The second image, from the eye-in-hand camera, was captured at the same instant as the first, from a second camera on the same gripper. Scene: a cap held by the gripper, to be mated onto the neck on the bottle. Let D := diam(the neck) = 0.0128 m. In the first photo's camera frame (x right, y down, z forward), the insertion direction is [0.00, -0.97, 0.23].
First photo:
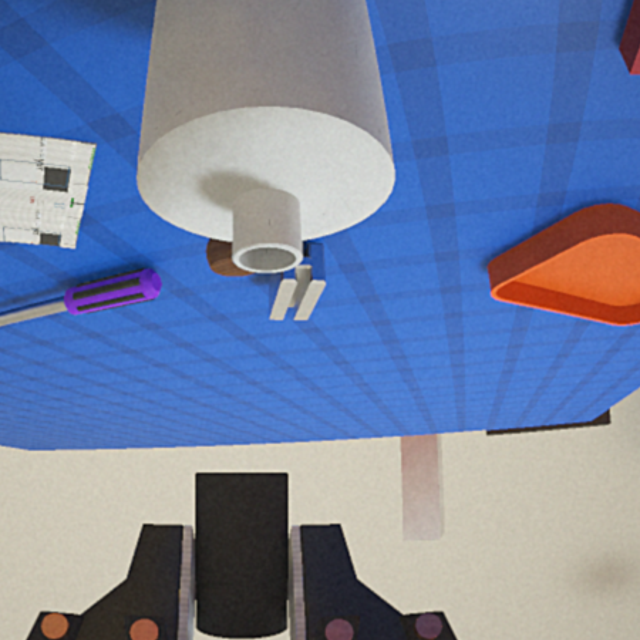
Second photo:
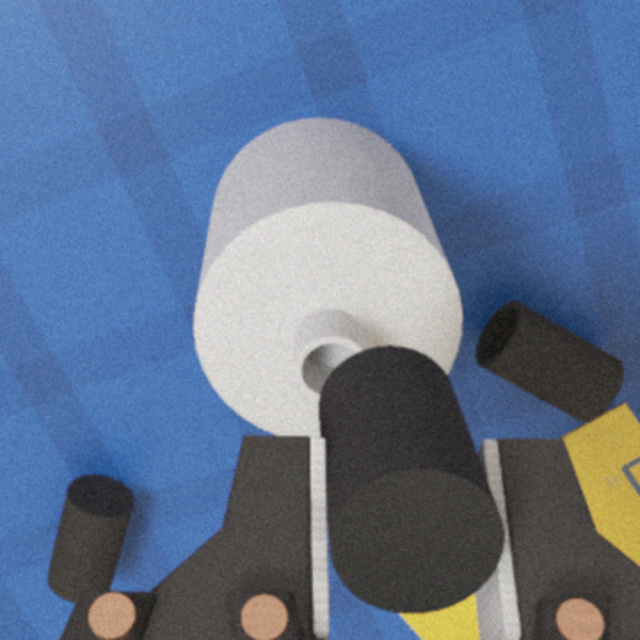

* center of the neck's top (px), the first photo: [267, 259]
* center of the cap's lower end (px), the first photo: [241, 472]
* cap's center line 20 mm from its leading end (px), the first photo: [241, 574]
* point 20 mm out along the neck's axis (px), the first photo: [269, 366]
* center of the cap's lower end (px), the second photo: [386, 406]
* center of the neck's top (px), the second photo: [331, 370]
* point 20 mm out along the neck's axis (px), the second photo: [338, 433]
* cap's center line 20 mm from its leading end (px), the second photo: [404, 489]
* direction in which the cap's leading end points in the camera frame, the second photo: [0.01, -0.41, 0.91]
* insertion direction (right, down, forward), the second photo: [0.01, -0.47, 0.88]
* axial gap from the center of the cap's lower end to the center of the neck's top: 37.1 mm
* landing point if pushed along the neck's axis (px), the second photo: [364, 290]
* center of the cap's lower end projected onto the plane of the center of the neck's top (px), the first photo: [241, 289]
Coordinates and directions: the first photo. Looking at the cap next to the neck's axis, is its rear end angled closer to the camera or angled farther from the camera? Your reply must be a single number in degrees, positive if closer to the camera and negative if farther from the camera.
-3
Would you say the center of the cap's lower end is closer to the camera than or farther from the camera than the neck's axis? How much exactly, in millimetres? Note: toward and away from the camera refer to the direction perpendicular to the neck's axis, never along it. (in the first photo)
14.9 mm farther
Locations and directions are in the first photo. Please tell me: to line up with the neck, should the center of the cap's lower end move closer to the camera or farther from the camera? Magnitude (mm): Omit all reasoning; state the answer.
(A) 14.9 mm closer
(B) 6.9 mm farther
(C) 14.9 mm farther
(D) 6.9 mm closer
A
